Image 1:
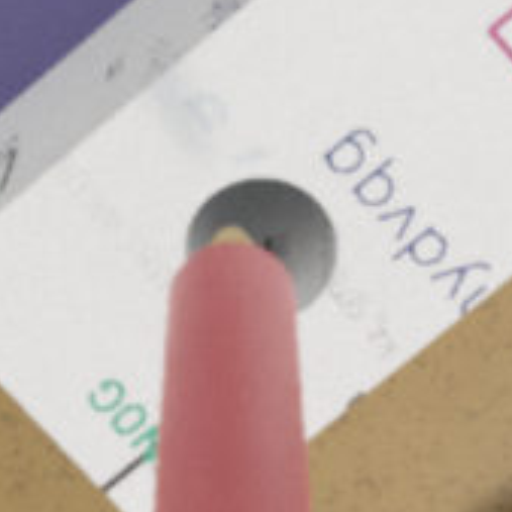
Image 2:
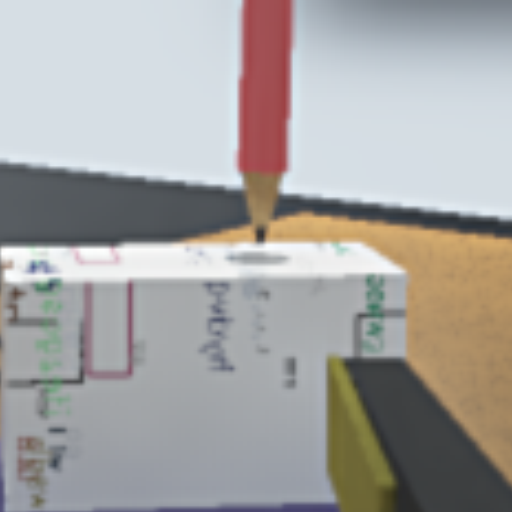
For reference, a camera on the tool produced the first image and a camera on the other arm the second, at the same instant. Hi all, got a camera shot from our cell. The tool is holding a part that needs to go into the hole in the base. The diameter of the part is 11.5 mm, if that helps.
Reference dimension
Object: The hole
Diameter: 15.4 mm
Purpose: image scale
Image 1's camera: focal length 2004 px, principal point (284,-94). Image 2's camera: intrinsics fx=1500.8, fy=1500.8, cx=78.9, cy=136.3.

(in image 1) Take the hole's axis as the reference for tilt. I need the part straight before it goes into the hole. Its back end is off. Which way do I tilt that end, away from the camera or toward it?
Toward the camera.
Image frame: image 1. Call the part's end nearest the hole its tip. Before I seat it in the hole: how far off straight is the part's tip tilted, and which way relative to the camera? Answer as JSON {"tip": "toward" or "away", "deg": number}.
{"tip": "toward", "deg": 3.1}
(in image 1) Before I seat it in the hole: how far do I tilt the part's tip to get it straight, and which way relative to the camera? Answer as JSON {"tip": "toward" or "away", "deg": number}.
{"tip": "away", "deg": 3.1}
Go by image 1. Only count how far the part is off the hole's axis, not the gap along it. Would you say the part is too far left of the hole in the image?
Yes
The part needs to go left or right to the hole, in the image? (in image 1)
Right
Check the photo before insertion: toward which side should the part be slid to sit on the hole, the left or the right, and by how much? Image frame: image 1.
The right, 2.9 mm
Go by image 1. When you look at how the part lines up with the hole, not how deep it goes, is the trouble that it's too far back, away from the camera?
No
